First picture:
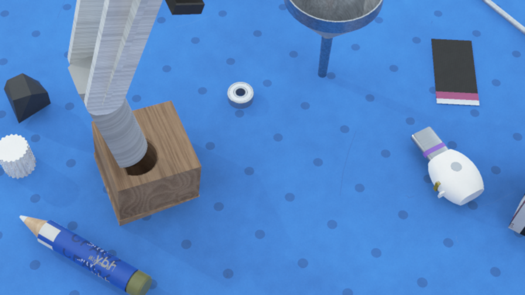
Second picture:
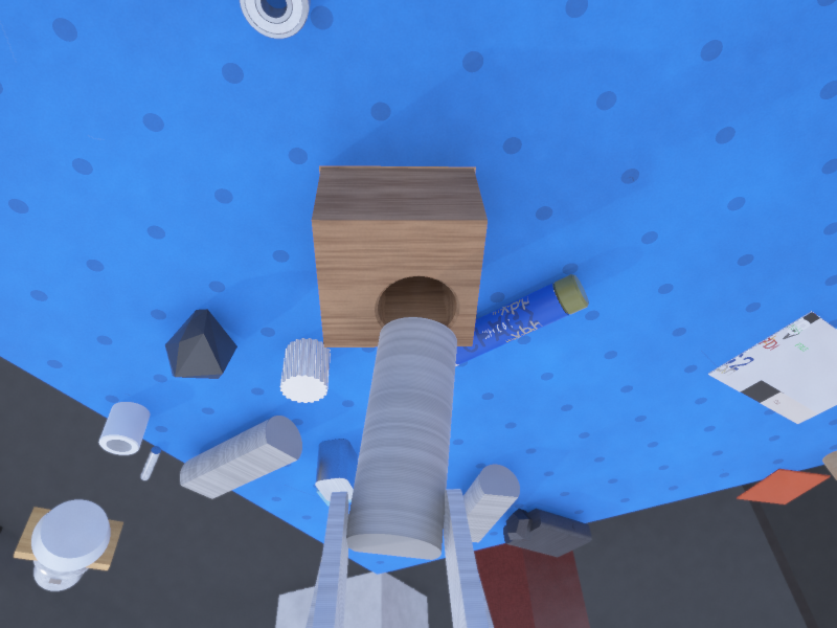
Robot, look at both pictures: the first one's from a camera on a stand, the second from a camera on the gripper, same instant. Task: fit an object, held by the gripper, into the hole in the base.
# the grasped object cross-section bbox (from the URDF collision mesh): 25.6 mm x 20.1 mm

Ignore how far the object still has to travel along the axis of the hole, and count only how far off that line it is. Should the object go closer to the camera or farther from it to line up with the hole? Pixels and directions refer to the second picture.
Closer
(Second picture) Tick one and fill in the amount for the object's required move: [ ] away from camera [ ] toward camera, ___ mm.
Toward camera, 5 mm
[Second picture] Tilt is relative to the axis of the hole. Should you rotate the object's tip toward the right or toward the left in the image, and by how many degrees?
Toward the left, 9°
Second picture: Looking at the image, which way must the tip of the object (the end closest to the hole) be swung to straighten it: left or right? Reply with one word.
left
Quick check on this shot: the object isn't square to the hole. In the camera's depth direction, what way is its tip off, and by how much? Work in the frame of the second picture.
Toward the camera, 13°
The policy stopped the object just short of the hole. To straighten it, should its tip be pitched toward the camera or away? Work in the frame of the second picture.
Its tip should be pitched away from the camera.
